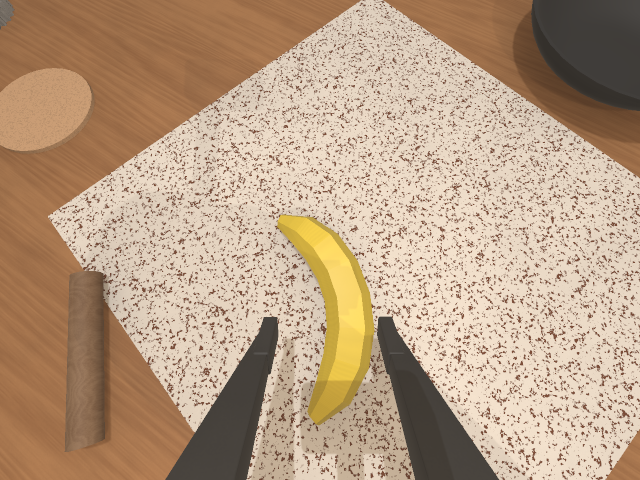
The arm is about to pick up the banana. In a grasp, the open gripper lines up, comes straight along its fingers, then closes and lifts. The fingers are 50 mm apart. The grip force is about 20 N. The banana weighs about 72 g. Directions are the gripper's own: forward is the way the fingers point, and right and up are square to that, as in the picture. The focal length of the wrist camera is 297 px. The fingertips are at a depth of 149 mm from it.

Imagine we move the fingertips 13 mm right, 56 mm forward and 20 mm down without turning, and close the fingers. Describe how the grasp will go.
It's held firmly, and lifts cleanly.

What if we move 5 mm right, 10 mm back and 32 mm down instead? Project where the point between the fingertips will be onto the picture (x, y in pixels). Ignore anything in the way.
[338, 388]

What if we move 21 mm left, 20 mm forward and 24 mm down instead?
[291, 337]

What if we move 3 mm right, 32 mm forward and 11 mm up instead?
[332, 275]

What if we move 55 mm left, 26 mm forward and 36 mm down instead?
[240, 345]
